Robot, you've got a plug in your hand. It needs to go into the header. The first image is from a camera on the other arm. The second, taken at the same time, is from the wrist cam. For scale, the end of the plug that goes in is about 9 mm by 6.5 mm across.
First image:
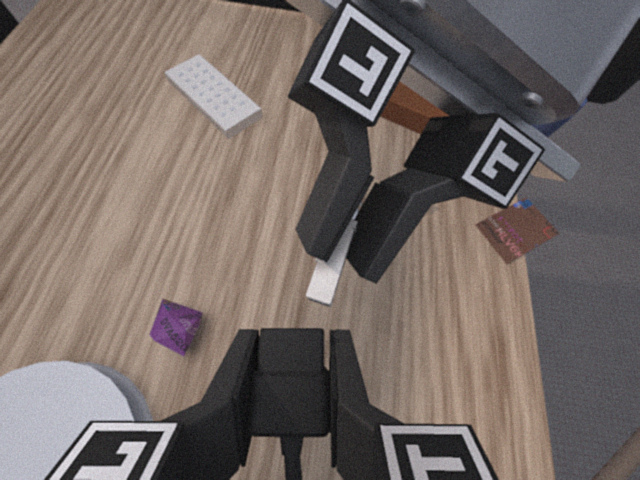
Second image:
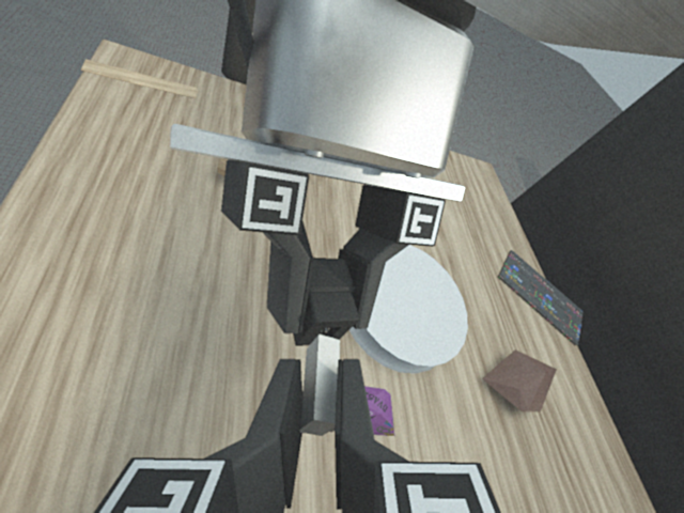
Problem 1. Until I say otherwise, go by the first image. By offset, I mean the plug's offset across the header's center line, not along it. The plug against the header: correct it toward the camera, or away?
away

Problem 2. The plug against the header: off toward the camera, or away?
toward the camera

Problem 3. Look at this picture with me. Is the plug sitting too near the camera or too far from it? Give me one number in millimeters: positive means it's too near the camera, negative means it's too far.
+9 mm

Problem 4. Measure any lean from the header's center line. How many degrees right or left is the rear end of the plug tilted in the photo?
18° right.

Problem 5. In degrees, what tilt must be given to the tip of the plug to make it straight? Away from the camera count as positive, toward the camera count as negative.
-4°

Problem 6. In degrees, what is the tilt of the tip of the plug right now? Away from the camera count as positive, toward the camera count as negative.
+4°

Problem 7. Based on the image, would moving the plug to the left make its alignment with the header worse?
No
